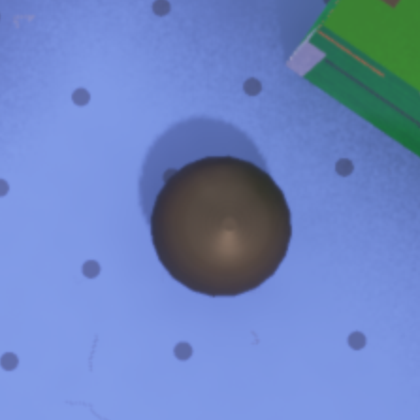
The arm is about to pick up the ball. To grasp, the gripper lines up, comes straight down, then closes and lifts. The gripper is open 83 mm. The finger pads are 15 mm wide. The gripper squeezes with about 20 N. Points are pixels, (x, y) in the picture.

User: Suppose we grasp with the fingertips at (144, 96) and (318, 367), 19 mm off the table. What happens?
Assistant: It's held firmly, and lifts cleanly.
